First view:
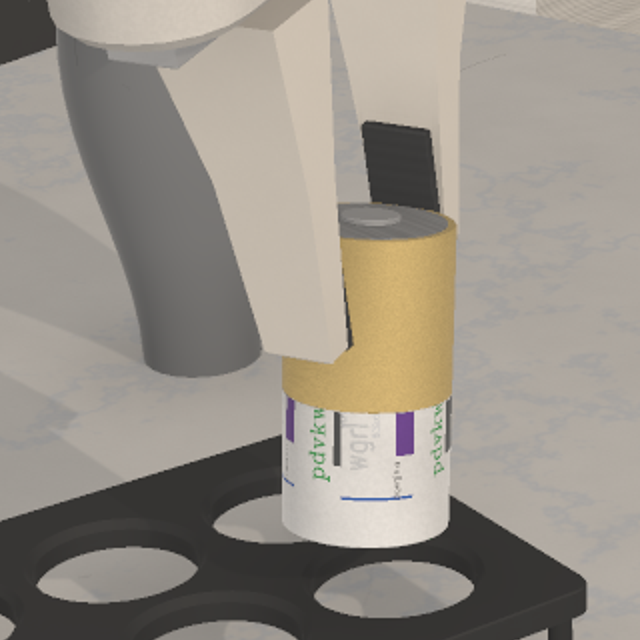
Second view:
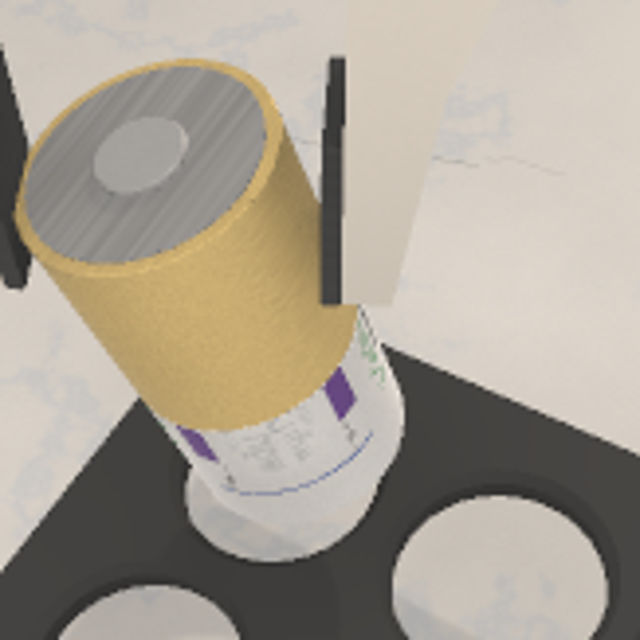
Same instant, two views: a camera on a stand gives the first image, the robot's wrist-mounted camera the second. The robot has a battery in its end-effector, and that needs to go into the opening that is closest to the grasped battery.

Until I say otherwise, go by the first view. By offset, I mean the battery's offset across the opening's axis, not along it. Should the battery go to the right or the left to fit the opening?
It should go to the right.
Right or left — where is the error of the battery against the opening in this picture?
Left
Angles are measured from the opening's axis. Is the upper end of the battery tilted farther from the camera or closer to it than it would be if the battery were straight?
farther
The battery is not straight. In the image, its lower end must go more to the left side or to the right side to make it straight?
right
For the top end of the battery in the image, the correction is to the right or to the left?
left
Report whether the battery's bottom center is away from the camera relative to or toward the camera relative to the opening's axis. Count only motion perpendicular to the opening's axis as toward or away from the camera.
toward
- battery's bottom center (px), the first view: (365, 521)
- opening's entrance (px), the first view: (393, 573)
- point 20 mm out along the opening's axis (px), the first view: (388, 485)
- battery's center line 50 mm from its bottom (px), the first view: (369, 276)
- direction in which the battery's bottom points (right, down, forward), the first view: [-0.06, 0.94, 0.34]
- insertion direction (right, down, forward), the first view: [0.00, 0.88, 0.47]
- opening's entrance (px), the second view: (277, 465)
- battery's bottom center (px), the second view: (300, 430)
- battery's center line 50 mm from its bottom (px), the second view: (178, 222)
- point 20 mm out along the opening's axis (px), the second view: (256, 400)
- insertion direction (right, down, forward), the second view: [0.13, 0.51, 0.85]
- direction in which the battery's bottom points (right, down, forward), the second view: [0.28, 0.50, 0.82]
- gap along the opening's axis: 14.4 mm
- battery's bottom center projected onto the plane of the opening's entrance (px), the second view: (313, 476)
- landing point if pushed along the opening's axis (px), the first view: (369, 585)
